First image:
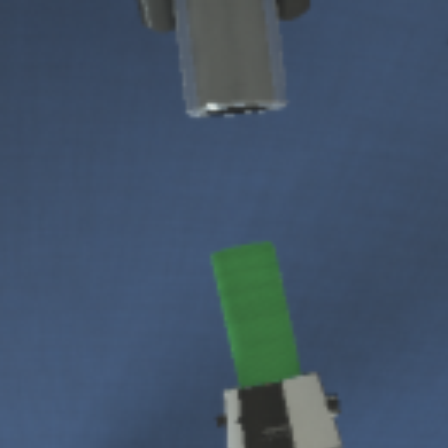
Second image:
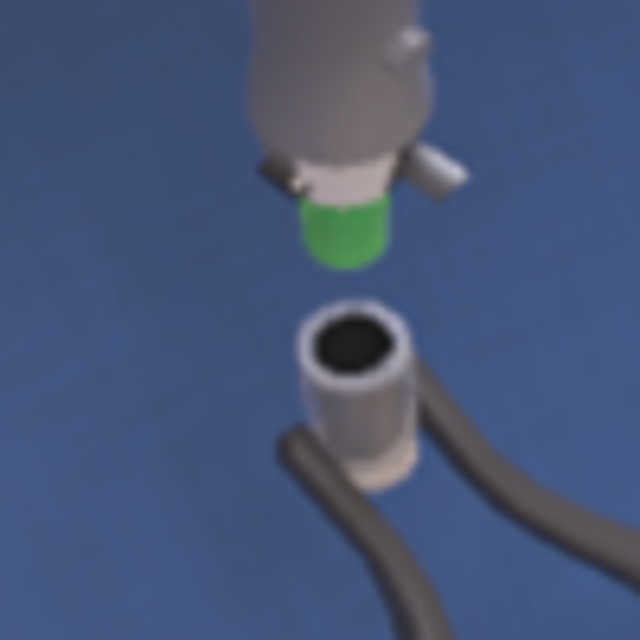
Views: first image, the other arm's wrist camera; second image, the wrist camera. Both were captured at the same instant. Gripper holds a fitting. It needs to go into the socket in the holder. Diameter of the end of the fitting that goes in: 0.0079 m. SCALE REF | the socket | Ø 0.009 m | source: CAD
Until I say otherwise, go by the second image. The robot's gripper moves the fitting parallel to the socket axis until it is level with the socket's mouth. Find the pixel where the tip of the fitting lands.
(358, 335)
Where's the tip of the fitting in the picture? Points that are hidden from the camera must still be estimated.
(346, 235)
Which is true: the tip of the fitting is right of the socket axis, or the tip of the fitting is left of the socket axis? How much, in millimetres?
Right, 0.7 mm
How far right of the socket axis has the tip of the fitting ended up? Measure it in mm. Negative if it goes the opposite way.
0.7
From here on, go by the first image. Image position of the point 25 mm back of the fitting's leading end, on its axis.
(282, 439)
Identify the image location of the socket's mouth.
(237, 110)
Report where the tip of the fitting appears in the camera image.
(241, 248)
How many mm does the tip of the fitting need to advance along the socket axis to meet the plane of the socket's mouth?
17.7 mm
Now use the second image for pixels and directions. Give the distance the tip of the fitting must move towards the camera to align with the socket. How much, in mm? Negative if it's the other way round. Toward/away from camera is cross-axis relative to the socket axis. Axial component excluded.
1.1
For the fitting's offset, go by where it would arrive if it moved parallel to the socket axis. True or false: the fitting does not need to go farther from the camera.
True
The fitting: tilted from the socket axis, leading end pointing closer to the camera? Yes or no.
No
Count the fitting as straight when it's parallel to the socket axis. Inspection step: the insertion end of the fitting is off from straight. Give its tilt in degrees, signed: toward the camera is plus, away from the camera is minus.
-11.4°
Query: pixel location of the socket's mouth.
(353, 344)
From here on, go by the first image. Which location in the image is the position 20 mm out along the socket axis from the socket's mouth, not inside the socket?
(253, 265)
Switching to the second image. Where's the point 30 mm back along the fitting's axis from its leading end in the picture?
(338, 73)
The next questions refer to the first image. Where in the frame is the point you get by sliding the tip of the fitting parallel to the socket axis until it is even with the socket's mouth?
(226, 111)
